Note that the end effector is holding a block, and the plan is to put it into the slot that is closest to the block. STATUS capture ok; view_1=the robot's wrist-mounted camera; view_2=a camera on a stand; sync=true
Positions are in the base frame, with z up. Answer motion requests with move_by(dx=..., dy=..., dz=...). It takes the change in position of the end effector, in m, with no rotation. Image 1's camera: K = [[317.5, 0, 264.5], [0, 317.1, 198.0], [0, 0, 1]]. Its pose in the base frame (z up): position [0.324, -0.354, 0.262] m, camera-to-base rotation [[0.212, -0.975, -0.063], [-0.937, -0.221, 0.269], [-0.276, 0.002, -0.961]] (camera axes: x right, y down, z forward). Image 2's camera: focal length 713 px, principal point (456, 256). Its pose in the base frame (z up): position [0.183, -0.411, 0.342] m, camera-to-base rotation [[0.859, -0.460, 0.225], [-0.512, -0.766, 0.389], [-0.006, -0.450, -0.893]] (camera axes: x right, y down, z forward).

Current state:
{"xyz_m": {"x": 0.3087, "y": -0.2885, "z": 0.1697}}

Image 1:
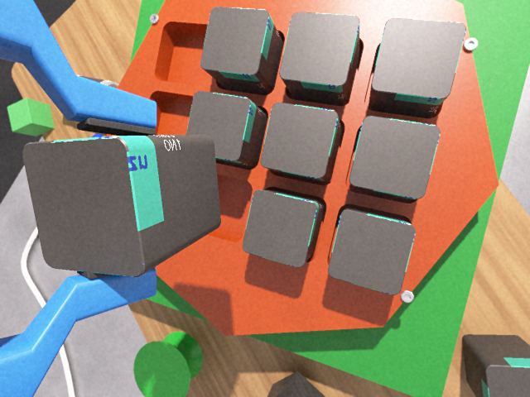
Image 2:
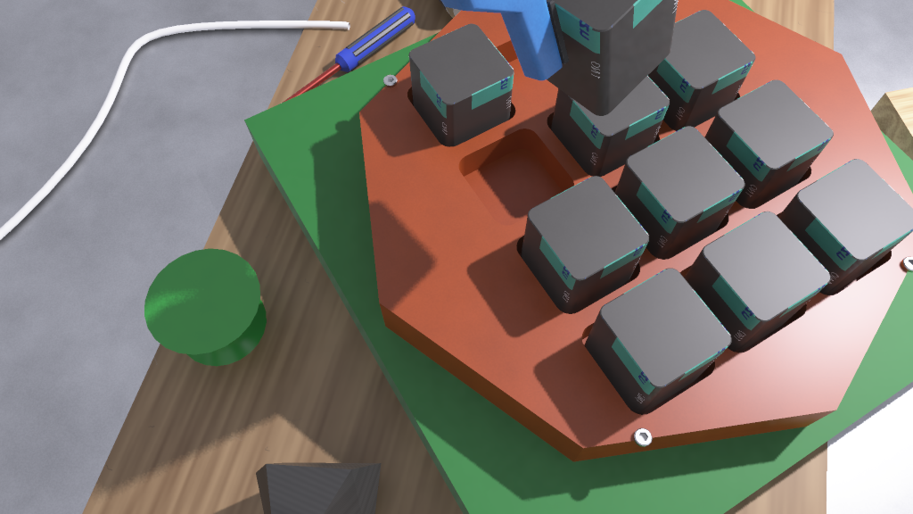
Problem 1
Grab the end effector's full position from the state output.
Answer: {"x": 0.3087, "y": -0.2885, "z": 0.1697}
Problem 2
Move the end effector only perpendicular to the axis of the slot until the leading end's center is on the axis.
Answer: move_by(dx=-0.0158, dy=0.0177, dz=0.0000)
